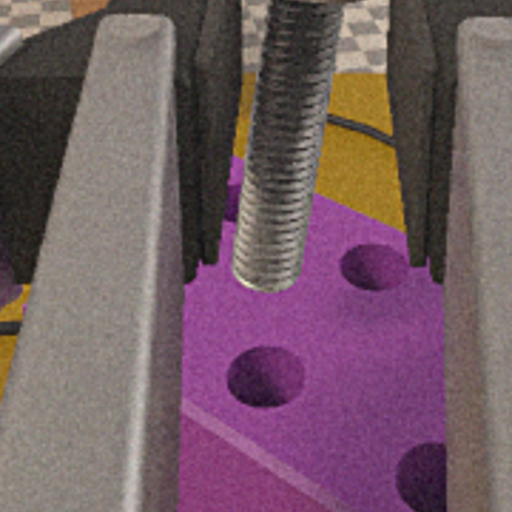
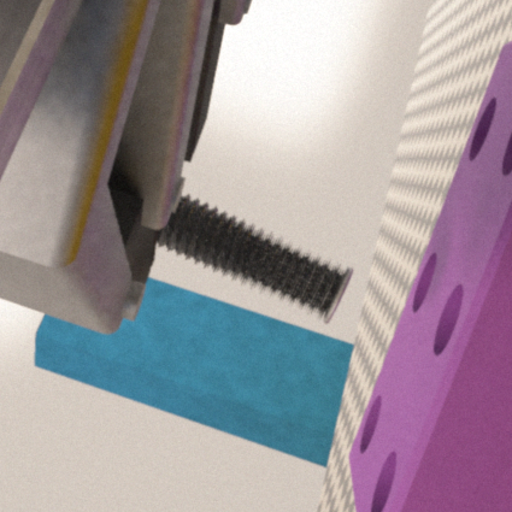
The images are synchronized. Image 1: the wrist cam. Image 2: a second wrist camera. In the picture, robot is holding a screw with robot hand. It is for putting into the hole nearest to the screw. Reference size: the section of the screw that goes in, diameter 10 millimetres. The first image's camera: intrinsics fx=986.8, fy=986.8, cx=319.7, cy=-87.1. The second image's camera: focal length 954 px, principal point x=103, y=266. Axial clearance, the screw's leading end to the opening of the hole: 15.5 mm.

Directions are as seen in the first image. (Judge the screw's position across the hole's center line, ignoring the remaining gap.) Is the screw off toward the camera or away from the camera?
away from the camera

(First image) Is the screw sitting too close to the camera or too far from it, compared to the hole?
Too far

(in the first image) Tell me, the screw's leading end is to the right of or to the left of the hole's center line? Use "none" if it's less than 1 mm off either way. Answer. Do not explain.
none

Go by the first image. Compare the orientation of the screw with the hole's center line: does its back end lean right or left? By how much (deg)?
right, 7°

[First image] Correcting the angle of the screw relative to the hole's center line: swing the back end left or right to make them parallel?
left
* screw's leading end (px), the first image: x=265, y=269
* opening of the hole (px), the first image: x=266, y=375
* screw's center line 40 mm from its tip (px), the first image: x=304, y=14
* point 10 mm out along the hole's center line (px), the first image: x=265, y=320
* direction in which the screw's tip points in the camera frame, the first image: [-0.14, 0.93, 0.35]
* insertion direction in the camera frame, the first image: [-0.01, 0.94, 0.35]
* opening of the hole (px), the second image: x=448, y=320
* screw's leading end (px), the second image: x=340, y=296
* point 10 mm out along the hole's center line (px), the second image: x=382, y=298
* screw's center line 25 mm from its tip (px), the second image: x=193, y=229
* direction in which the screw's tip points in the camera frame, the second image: [0.89, 0.42, -0.18]
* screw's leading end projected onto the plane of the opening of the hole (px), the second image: x=440, y=328
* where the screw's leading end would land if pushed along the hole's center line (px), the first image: x=266, y=356

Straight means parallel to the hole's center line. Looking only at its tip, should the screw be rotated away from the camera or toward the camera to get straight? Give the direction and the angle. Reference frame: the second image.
Away from the camera, 3°
